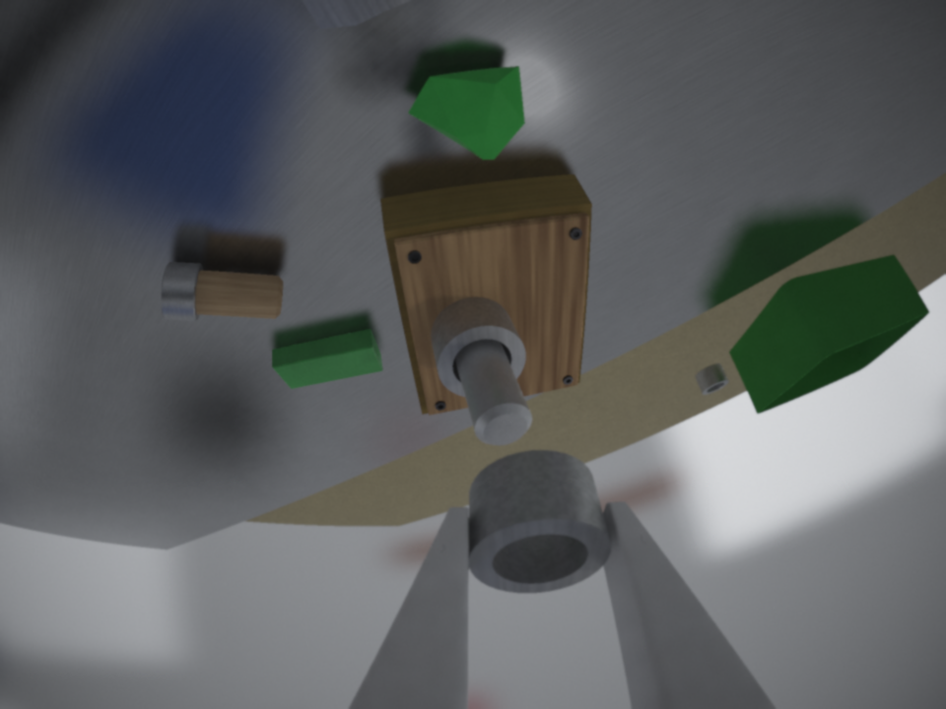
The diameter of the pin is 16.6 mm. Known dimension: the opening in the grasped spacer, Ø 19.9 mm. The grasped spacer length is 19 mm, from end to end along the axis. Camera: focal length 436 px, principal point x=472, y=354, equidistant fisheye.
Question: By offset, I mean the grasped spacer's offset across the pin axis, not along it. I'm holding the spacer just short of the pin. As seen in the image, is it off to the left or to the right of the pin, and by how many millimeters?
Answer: To the right, 1 mm
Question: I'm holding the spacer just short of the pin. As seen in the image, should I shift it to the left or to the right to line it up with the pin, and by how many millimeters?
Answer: To the left, 1 mm
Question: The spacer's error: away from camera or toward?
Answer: Toward the camera.
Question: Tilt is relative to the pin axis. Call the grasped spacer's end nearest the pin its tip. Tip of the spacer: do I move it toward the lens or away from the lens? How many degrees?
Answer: Toward the lens, 9°
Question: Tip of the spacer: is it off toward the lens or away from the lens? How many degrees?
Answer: Away from the lens, 9°
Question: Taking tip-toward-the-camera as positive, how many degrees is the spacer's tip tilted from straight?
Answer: -9 degrees
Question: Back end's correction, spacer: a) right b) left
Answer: a
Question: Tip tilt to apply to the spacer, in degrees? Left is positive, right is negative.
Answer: +9°
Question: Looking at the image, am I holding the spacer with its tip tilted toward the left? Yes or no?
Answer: No
